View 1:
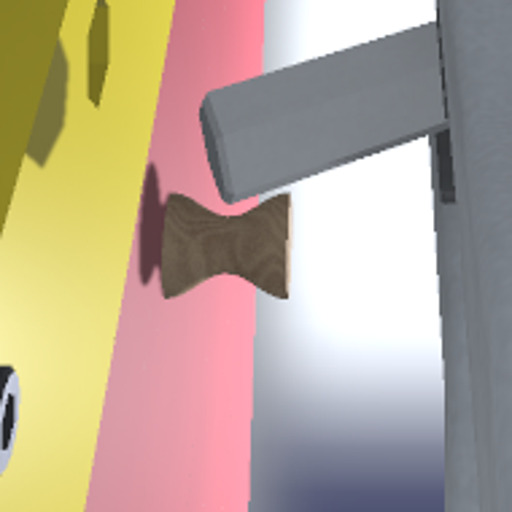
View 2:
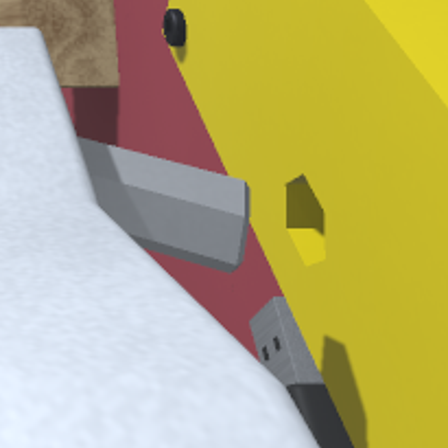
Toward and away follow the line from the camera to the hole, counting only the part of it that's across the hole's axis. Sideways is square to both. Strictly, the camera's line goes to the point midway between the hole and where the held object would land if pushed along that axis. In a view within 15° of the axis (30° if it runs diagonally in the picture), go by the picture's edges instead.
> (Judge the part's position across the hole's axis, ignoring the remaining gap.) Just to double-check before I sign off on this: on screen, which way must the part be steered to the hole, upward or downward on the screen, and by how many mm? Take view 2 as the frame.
Upward, 0.8 mm

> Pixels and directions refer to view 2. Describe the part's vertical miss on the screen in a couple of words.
Too far down

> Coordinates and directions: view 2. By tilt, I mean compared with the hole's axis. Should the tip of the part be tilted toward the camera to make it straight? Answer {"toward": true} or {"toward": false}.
{"toward": false}

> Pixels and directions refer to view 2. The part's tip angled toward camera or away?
toward

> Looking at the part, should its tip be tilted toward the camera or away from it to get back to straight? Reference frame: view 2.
away

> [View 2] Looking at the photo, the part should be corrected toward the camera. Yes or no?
No

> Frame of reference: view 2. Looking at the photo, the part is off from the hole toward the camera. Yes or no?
Yes

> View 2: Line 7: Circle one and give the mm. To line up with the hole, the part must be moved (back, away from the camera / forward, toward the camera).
Back, away from the camera, 7.7 mm

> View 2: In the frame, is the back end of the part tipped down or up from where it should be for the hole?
up

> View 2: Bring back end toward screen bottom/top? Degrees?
Toward screen bottom, 16°
